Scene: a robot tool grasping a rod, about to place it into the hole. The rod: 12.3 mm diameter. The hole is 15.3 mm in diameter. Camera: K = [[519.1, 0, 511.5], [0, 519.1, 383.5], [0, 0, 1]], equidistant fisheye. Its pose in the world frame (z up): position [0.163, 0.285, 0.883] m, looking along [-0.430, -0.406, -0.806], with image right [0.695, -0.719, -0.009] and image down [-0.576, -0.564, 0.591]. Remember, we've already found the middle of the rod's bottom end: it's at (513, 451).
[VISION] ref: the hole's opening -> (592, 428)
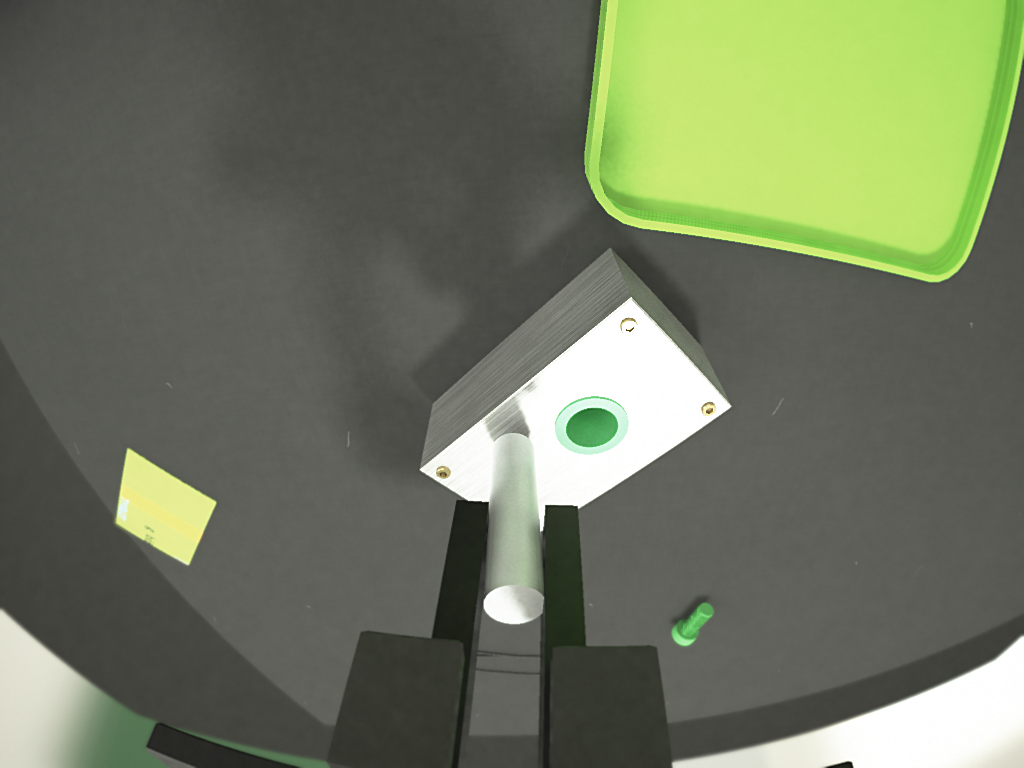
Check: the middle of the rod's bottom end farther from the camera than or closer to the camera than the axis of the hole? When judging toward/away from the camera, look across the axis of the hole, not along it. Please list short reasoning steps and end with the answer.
Tip at (513, 451), hole at (592, 428)
Gap along the axis ≈ 4.1 mm
Pushed straight in, it lands at (513, 441)
Its miss has a component of 7.5 px farther from the camera
Scale that way ≈ 2.56 px/mm
Offset = 7.5 / 2.56 = 2.9 mm
=> farther

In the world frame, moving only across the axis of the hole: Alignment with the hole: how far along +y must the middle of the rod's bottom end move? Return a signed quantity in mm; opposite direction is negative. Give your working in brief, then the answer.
Move right ≈ 23.1 mm, along [0.77, -0.64, 0.00]
Move farther from the camera ≈ -2.9 mm, along [-0.64, -0.77, 0.00]
y: 23.1 × -0.64 + -2.9 × -0.77 = -12.6 mm
=> -12.6

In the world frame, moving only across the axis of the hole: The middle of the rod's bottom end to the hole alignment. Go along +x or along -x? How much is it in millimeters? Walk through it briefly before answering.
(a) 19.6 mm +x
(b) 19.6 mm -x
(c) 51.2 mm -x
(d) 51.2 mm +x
Move right ≈ 23.1 mm, along [0.77, -0.64, 0.00]
Move farther from the camera ≈ -2.9 mm, along [-0.64, -0.77, 0.00]
x: 23.1 × 0.77 + -2.9 × -0.64 = 19.6 mm
=> a

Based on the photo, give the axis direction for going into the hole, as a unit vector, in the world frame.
[0.00, 0.00, -1.00]

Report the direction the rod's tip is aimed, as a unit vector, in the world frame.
[-0.14, -0.12, -0.98]

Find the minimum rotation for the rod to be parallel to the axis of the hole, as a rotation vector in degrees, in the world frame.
[7, -8, 0]

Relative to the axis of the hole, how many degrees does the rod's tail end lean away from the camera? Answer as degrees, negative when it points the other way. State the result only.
-10

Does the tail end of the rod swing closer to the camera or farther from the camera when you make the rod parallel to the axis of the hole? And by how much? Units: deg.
10° farther

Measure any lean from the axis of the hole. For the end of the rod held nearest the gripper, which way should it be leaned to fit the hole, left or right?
left

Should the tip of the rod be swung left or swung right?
It should be swung right.

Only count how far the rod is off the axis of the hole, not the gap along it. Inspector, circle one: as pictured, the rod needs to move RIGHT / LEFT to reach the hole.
Right

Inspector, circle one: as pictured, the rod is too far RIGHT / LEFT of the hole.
Left

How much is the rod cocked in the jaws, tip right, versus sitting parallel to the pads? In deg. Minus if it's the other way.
-3
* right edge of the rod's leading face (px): (534, 449)
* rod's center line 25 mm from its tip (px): (513, 506)
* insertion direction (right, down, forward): [0.01, -0.59, 0.81]
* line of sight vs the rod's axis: 33°
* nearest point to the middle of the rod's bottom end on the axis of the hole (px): (593, 437)
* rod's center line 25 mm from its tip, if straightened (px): (512, 519)
